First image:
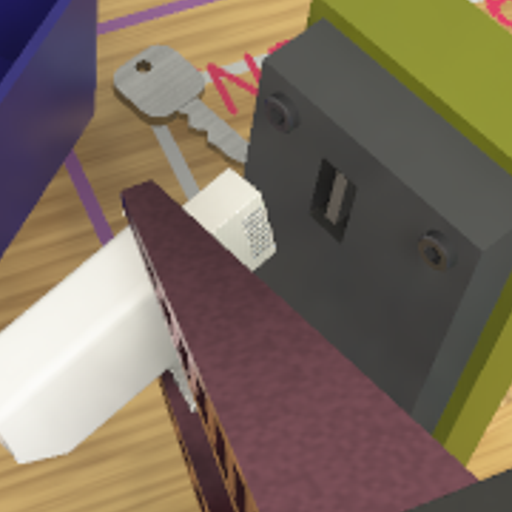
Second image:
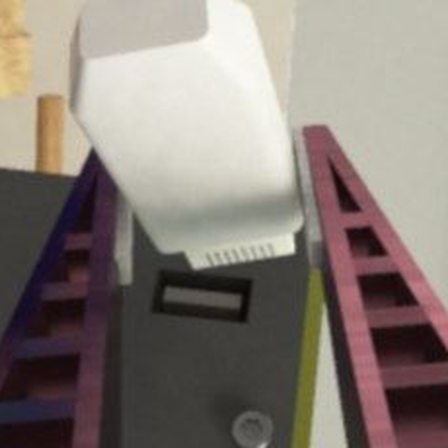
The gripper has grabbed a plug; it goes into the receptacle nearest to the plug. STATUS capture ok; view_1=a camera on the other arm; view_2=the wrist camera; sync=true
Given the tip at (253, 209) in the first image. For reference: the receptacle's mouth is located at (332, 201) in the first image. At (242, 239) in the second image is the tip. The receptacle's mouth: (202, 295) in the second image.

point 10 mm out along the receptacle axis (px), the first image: (280, 239)
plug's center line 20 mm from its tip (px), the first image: (142, 303)
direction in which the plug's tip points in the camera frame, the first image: [0.76, -0.64, 0.12]
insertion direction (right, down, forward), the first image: [0.76, -0.57, 0.30]
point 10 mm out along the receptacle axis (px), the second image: (198, 267)
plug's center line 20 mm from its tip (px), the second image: (207, 162)
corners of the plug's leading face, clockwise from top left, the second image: (191, 225), (290, 209), (294, 253), (193, 269)
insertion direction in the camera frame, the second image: [-0.03, 0.49, 0.87]
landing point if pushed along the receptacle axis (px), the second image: (243, 275)
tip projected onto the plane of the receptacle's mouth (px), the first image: (319, 161)
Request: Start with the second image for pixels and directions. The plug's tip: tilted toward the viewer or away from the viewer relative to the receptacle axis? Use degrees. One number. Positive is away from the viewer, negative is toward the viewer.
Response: -3
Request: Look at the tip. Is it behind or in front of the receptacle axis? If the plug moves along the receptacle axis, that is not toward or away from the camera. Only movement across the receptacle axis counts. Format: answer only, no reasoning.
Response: behind
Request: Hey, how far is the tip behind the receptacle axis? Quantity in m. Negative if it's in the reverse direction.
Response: 0.0025
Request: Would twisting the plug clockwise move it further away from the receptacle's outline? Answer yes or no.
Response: No
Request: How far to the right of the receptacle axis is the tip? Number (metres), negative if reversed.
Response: 0.0060
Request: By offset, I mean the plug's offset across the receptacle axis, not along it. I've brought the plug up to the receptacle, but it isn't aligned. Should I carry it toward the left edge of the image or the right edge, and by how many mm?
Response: The left edge, 6.0 mm
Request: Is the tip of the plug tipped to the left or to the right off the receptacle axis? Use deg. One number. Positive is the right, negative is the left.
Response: 11
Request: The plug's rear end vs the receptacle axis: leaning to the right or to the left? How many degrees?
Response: left, 11 degrees
